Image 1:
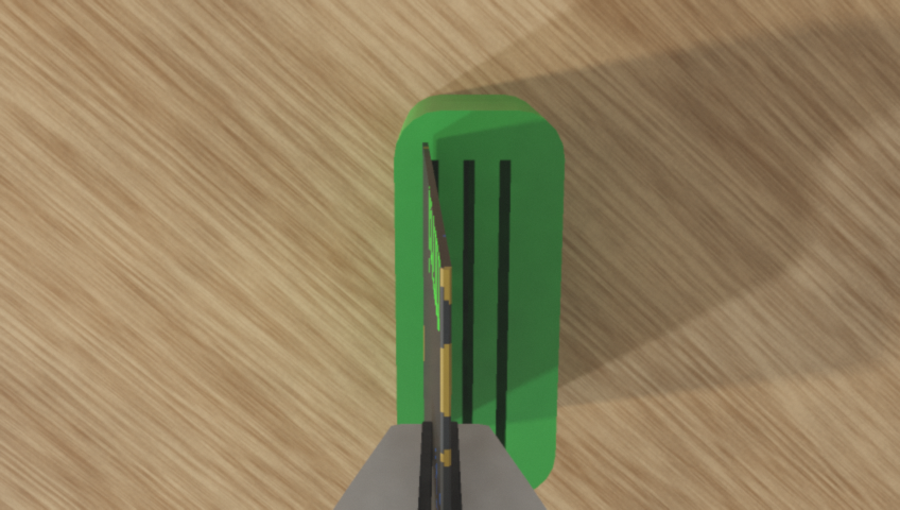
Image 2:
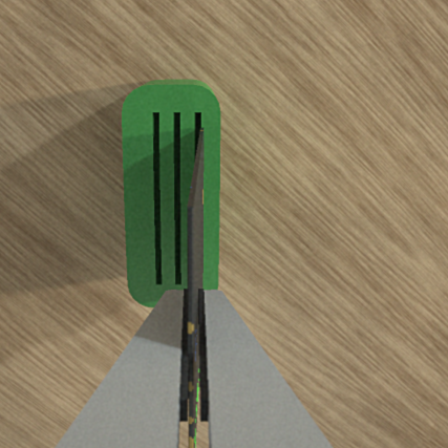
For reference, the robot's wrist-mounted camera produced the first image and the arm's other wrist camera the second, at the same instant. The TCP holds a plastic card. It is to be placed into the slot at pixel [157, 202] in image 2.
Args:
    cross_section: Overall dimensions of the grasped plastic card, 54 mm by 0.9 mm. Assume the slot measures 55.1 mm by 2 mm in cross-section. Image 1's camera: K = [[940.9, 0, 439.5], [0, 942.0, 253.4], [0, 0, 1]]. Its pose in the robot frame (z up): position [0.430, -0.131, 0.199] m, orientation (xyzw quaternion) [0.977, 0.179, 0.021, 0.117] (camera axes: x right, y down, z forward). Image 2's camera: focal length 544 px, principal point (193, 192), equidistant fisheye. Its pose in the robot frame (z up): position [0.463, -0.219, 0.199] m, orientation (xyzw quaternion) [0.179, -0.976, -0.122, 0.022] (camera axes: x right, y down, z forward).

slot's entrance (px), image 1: (502, 313)
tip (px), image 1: (425, 294)
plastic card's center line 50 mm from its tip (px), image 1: (433, 405)
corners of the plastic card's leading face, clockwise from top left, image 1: (422, 150), (427, 150), (428, 429), (423, 429)
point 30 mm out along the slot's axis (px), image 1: (516, 373)
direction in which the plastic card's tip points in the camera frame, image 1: [-0.04, -0.23, 0.97]
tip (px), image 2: (202, 215)
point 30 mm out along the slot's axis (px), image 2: (149, 233)
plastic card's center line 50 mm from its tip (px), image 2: (197, 280)
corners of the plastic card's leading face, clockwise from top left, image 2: (200, 131), (203, 131), (203, 291), (200, 291)
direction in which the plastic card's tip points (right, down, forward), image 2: [0.04, -0.25, 0.97]
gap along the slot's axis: 1 mm
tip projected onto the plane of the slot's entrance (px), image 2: (202, 214)
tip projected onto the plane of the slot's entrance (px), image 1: (425, 293)
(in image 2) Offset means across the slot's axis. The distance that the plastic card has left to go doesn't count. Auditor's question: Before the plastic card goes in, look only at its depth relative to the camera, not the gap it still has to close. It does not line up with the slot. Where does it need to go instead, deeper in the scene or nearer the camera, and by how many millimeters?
Nearer the camera, 2 mm
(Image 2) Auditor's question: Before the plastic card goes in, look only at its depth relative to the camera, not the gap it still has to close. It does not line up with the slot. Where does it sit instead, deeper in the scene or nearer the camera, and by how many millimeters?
Deeper in the scene, 2 mm
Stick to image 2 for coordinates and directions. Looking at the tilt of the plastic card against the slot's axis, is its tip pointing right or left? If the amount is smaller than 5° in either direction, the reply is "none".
none
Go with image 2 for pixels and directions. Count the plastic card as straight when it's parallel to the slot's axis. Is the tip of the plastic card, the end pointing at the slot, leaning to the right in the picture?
Yes
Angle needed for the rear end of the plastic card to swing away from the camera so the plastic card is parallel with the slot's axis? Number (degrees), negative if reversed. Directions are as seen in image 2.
0
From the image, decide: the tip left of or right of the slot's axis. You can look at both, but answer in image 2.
right
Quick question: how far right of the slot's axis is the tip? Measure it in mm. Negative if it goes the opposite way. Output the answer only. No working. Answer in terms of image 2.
14
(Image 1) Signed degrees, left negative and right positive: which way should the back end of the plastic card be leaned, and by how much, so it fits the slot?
-2°
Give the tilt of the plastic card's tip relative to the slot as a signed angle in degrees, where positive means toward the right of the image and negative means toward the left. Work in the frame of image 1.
-2°
